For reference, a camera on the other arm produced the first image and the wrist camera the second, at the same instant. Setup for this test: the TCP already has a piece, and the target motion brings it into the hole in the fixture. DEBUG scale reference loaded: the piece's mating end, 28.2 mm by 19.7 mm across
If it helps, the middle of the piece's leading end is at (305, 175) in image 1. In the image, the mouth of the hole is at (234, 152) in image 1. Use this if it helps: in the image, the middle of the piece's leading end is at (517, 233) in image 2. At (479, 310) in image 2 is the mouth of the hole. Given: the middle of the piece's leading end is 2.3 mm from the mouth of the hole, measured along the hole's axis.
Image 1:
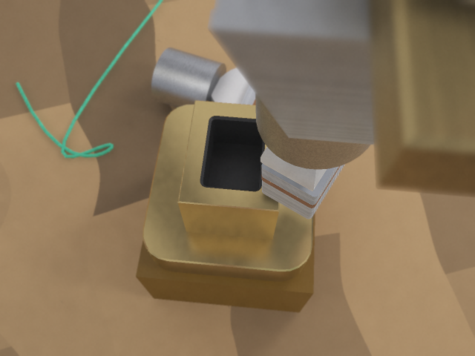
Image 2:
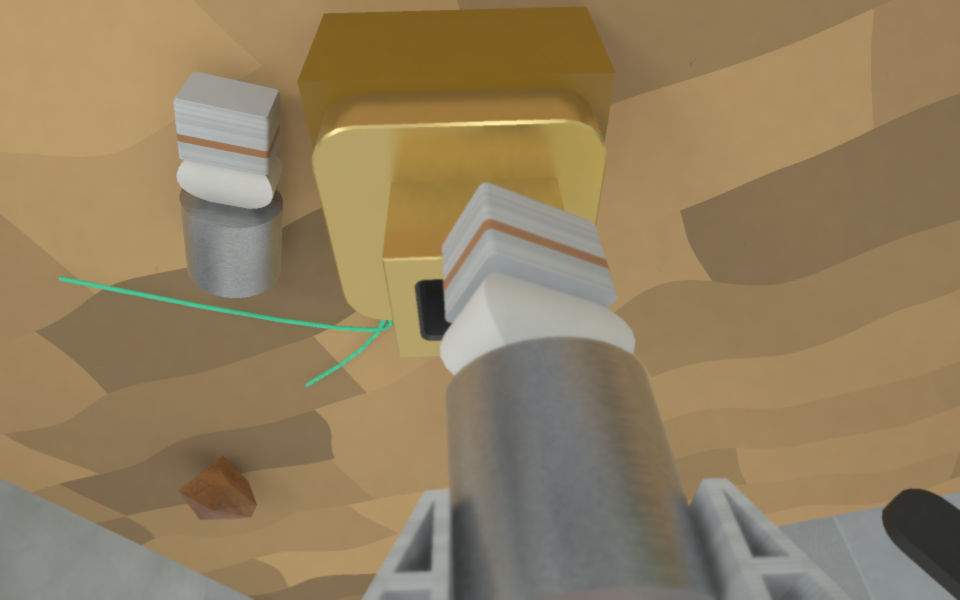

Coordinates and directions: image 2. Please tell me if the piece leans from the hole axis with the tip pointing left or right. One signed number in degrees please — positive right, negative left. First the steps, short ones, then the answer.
Tip at (517, 233)
50 mm back along its center line: (554, 440)
If it were straight, that would be at (543, 433)
The difference has a component of 11.4 px right
At about 6.27 px/mm, that's 11.4 / 6.27 = 1.8 mm
Its back end leans asin(1.8 / 50) = 2° that way, so its tip points left
Answer: -2

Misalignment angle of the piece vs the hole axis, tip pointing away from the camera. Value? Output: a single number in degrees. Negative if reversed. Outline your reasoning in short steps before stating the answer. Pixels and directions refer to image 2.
If it were straight, the piece would be seen about 39° from end-on
It's seen about 43° from end-on
Its back end leans 43 - 39 = 4° away from the camera, so its tip points towards the camera
Answer: -4

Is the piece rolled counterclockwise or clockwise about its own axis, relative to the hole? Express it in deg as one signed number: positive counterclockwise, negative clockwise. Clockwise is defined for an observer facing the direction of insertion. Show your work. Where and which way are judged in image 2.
Across its tip, its midline runs from (462, 213) to (568, 250)
Matched to the hole, that would run from (456, 236) to (579, 229)
So it's rolled about 28° clockwise
Answer: -28

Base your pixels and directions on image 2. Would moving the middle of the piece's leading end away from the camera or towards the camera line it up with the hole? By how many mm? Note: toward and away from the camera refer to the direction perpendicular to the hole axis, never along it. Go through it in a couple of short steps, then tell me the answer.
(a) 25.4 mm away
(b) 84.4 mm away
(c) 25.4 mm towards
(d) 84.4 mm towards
Image 2: tip at (517, 233), hole at (479, 310)
Image 1: tip at (305, 175), hole at (234, 152)
Let g be the gap along the axis, d the offset away from image 2's camera, and s the offset to the right in image 2
s ≈ 10.4 mm
In image 2 it looks -16.3 mm out along the axis: 0.72 g + 0.69 d - 0.03 s = -16.3
In image 1 it looks 25.1 mm across the axis (right is positive): -1.0 d - 0.03 s = 25.1
Solving: g = 2.1 mm, d = -25.4 mm
Answer: a

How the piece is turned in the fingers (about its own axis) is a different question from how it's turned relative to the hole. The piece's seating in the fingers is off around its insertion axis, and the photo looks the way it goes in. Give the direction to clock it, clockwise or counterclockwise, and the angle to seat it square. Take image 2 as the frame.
counterclockwise, 28°

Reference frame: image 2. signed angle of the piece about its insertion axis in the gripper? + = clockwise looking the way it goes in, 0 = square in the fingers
+28°

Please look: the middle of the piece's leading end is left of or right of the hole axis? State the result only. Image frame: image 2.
right

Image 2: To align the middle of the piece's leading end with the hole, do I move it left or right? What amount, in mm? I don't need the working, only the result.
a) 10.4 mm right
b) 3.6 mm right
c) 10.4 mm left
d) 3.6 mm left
c

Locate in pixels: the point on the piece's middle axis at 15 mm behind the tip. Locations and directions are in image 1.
(308, 156)

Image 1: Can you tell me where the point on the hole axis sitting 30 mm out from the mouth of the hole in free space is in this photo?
(234, 104)

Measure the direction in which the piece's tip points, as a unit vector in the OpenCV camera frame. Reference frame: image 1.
[0.05, 0.41, 0.91]

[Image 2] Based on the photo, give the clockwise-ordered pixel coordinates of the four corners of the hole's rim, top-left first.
(418, 282), (539, 278), (534, 334), (424, 338)

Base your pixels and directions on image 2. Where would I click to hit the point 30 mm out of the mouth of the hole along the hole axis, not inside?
(484, 410)

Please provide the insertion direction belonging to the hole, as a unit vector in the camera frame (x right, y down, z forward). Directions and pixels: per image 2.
[-0.04, -0.71, 0.70]

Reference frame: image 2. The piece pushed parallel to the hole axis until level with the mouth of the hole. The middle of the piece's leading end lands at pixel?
(516, 226)

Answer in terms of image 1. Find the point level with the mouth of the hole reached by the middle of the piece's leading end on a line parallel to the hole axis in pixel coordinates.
(304, 178)

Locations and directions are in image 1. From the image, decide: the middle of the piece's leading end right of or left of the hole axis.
right

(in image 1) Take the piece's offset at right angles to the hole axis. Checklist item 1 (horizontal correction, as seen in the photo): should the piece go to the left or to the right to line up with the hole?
Left

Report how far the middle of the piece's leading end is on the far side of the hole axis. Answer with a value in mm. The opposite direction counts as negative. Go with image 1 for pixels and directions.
-7.1

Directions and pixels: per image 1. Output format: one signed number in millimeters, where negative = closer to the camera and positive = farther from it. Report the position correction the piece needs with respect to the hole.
7.1
